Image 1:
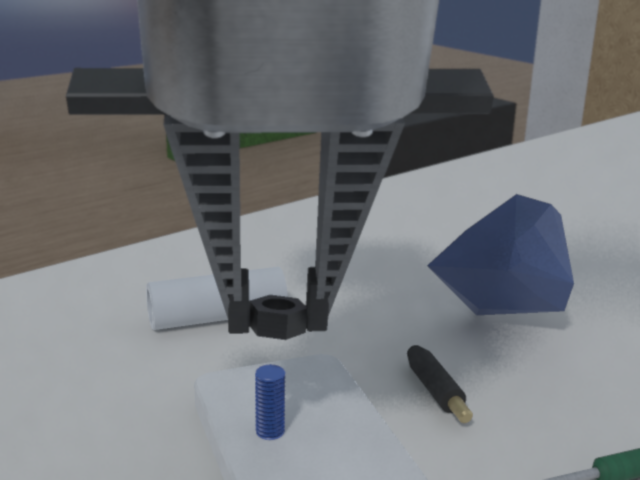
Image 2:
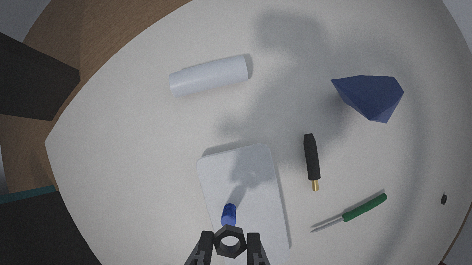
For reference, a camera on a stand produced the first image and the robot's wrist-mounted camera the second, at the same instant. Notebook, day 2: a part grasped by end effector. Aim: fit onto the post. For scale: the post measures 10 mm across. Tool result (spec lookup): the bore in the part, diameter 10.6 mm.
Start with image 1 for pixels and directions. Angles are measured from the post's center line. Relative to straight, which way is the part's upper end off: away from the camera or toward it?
Its upper end is off away from the camera.

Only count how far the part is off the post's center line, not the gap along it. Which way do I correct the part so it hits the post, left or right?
left

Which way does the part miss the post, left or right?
right

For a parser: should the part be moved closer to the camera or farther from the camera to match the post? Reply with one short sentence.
It should be moved farther from the camera.

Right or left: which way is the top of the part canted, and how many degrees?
Right, 3 degrees

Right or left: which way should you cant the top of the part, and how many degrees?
Left, 3 degrees

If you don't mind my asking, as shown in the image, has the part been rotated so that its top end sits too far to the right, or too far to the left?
Its top end sits 3° too far to the right.
